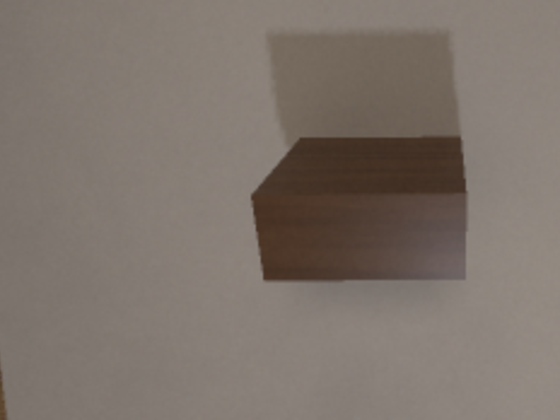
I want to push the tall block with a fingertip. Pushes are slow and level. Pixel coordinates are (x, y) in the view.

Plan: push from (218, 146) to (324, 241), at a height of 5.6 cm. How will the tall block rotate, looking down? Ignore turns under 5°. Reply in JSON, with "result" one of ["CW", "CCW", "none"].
{"result": "CCW"}
